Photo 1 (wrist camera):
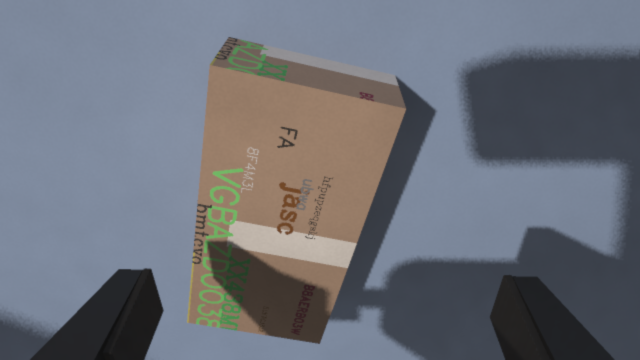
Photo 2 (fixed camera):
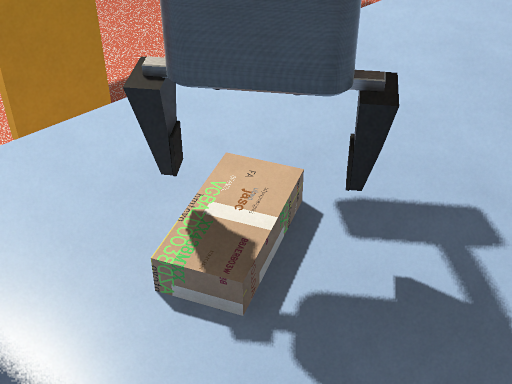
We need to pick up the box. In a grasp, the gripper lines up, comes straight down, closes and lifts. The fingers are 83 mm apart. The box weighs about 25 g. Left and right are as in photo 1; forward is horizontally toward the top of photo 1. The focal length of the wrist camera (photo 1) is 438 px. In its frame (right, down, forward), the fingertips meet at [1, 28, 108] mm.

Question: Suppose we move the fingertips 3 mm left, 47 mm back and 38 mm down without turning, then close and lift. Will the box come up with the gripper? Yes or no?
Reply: No

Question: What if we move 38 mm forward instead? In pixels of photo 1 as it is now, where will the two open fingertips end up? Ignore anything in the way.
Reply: [120, 159] and [538, 165]

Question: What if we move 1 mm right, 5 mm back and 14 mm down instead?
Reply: [181, 264] and [480, 269]

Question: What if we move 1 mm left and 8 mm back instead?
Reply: [162, 311] and [485, 317]

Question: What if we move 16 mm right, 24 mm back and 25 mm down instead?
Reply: [248, 282] and [505, 287]

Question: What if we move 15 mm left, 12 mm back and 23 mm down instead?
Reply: [142, 258] and [414, 263]
